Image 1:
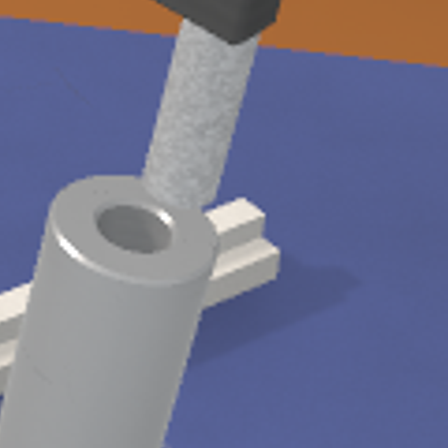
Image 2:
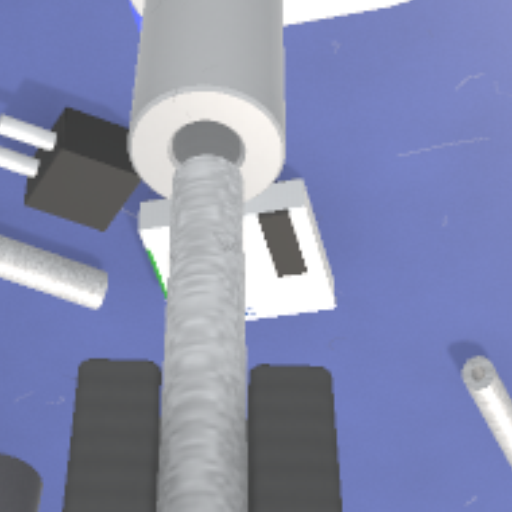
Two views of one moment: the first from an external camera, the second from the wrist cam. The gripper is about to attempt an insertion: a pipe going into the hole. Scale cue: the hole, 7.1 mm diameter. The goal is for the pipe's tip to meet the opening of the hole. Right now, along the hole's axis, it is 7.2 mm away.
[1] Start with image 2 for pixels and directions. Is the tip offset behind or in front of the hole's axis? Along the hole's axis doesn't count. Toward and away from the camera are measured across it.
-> In front

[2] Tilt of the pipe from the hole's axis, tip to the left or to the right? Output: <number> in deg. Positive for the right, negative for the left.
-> -1

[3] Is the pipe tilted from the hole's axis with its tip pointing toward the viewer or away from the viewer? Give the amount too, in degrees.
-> 0°

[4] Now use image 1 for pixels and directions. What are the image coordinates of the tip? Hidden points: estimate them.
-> (179, 184)

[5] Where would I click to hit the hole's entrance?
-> (135, 225)

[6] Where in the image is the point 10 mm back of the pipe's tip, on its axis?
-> (202, 96)

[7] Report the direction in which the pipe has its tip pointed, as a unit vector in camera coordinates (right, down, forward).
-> [-0.14, 0.81, 0.57]

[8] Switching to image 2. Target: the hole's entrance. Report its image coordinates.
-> (206, 151)

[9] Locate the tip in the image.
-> (207, 182)

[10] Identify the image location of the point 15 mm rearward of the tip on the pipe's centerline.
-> (205, 325)

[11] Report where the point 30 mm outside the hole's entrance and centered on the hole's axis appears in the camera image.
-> (192, 443)

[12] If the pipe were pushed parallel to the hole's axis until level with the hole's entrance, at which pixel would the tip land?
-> (210, 124)

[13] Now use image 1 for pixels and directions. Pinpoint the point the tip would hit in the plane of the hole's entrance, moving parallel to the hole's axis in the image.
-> (162, 245)

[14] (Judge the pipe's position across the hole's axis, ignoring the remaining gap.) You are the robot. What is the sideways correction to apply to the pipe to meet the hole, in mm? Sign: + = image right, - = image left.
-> -2.9 mm

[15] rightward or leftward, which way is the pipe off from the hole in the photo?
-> rightward
